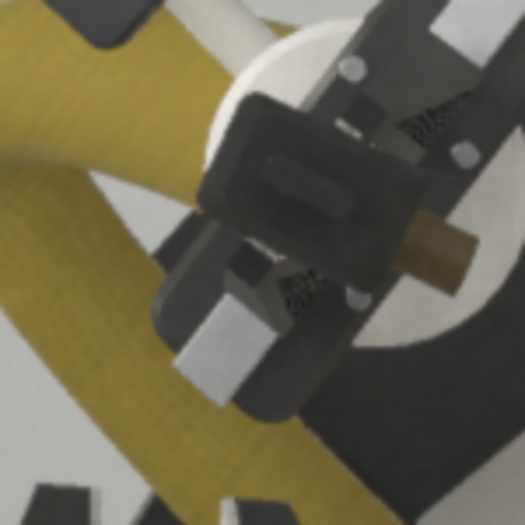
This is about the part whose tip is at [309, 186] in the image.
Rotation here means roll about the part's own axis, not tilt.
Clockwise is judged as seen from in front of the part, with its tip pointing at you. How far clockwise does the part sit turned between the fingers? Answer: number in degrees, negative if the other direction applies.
-13

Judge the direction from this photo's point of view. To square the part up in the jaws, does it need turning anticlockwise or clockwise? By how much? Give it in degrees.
clockwise, 13°

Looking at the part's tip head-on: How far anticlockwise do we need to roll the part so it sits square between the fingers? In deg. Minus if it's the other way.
-13

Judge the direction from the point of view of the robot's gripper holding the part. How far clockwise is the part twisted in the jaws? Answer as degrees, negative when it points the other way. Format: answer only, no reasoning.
13
